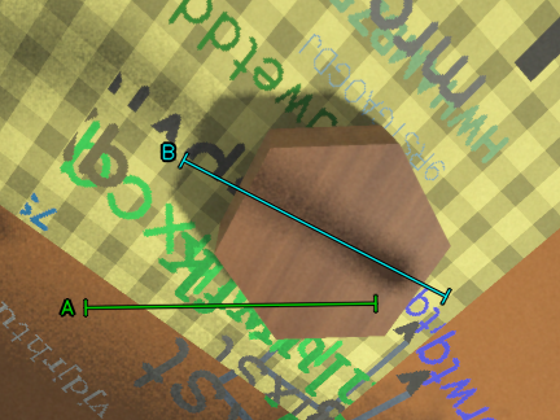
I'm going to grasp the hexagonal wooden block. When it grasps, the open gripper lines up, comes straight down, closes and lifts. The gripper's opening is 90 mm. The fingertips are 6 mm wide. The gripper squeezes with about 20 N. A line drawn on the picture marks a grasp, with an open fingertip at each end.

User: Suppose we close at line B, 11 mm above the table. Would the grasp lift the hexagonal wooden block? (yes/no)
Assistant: yes
